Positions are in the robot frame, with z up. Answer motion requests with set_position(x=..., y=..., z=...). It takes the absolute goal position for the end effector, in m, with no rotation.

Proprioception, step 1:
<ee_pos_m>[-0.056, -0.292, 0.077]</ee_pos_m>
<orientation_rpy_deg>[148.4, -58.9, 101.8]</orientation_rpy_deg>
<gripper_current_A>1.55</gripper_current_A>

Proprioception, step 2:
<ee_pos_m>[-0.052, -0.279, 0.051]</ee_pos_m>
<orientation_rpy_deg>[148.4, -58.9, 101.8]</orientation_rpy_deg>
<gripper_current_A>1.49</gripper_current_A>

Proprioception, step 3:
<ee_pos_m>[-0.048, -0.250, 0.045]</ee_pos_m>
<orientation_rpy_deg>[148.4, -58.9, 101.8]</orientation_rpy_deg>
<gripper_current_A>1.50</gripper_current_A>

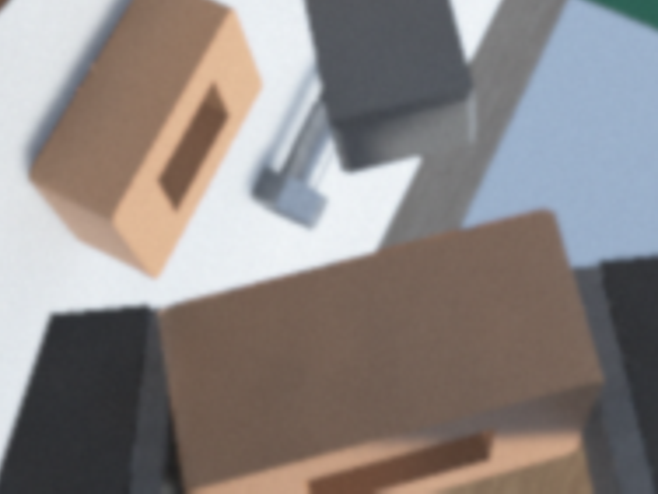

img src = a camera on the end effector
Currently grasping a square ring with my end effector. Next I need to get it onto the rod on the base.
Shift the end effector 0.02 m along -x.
set_position(x=-0.068, y=-0.250, z=0.045)

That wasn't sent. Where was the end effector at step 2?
[-0.052, -0.279, 0.051]
